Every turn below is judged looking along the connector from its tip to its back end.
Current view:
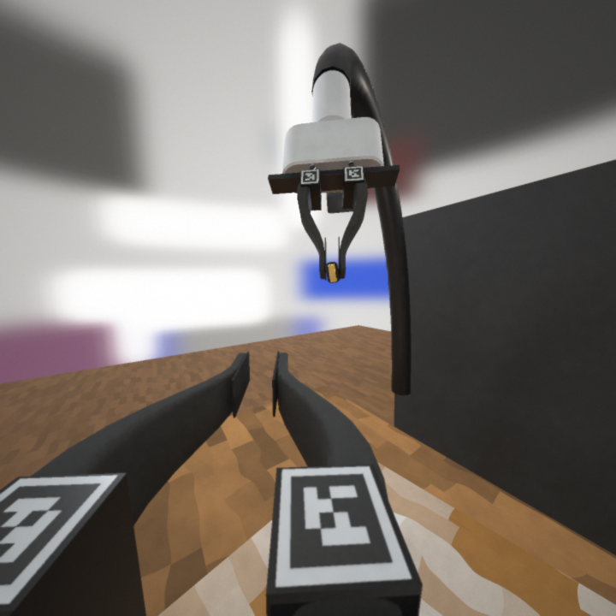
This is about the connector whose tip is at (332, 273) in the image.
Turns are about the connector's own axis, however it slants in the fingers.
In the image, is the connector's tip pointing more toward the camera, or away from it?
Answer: toward
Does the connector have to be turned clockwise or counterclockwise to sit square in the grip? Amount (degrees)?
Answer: 8° clockwise
